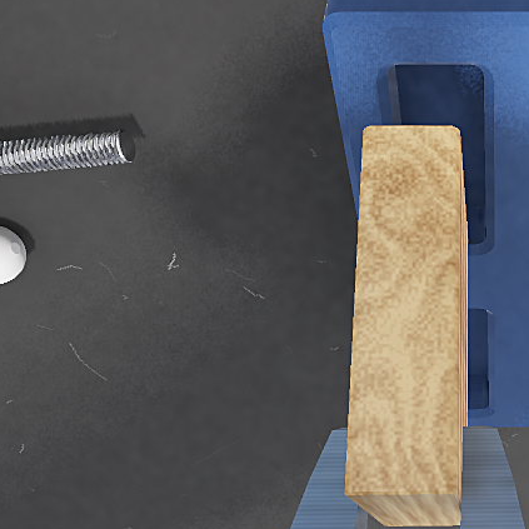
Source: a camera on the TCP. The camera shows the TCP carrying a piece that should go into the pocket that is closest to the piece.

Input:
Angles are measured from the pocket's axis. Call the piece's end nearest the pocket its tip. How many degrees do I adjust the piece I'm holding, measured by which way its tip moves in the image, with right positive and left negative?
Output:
1.8°
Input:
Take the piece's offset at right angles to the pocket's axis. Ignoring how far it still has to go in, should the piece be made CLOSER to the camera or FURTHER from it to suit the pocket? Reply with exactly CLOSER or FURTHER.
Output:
FURTHER
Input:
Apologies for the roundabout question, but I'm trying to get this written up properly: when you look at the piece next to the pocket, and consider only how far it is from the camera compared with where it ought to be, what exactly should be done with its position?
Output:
Move it farther from the camera
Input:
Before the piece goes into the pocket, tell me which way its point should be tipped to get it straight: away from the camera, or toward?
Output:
Away
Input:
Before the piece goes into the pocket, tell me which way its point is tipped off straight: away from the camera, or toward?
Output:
Toward
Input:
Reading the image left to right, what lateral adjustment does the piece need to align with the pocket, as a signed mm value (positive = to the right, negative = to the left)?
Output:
+2.7 mm
